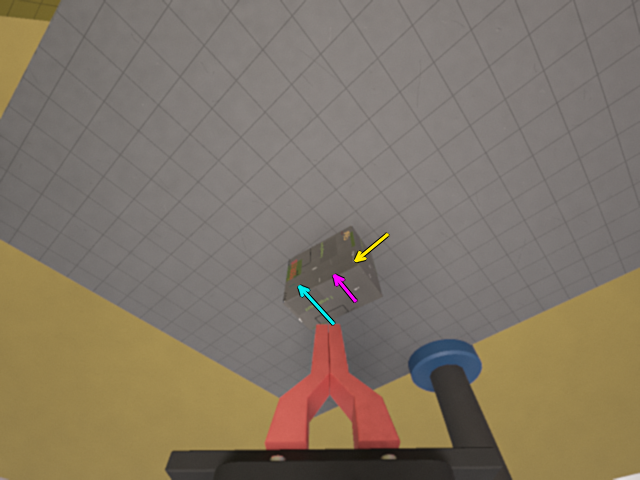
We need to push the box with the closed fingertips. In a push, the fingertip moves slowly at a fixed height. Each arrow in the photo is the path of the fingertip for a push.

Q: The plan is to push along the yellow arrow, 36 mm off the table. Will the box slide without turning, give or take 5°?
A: Yes
